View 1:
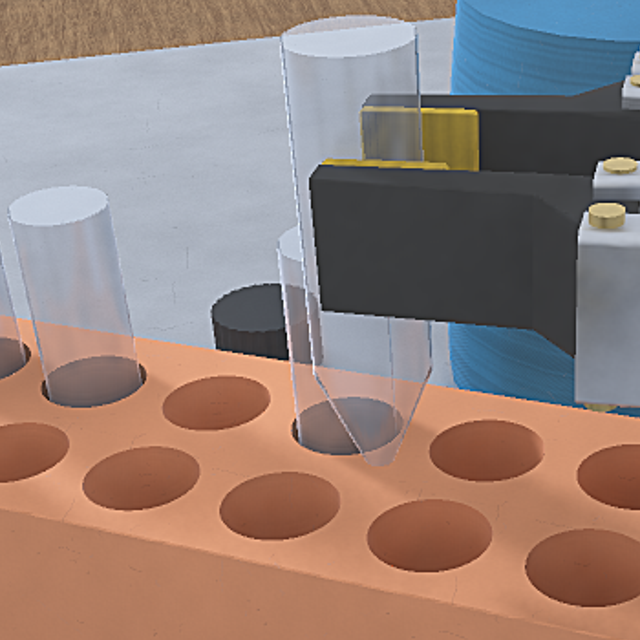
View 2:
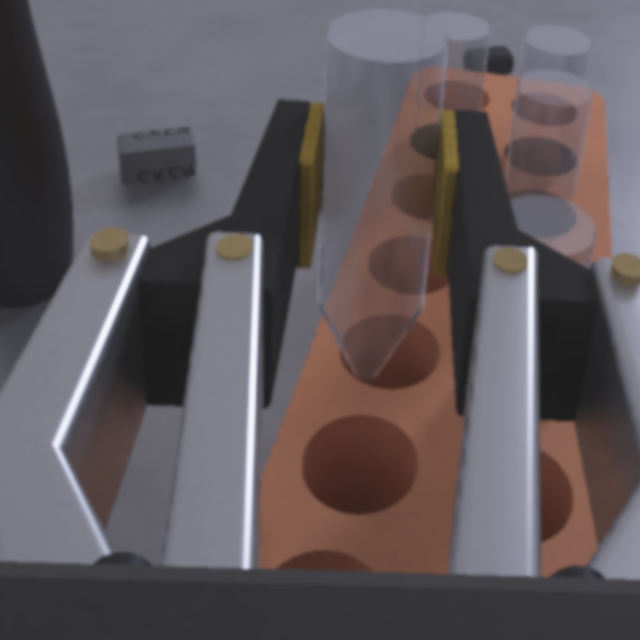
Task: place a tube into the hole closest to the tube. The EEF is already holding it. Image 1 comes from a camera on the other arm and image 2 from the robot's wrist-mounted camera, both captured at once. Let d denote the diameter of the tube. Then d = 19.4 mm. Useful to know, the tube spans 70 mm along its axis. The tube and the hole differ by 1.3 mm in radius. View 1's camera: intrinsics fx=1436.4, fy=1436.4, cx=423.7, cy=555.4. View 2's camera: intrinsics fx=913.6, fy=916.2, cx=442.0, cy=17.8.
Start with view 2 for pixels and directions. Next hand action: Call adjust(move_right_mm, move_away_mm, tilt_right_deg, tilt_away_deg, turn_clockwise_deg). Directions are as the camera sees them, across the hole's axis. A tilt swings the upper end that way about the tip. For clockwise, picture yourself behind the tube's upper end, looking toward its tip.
adjust(0.0, -7.9, 0, 0, 0)
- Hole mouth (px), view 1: (429, 534)
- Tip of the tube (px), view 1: (380, 458)
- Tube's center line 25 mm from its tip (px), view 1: (370, 326)
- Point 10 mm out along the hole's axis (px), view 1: (427, 486)
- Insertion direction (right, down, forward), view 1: [0.05, 0.81, 0.59]
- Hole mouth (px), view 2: (360, 462)
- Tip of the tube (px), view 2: (366, 370)
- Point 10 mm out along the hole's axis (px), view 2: (362, 423)
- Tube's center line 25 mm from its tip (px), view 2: (373, 264)
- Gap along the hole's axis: 14.9 mm
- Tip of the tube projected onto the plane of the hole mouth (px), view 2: (362, 427)
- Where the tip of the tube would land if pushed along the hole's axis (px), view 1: (385, 530)
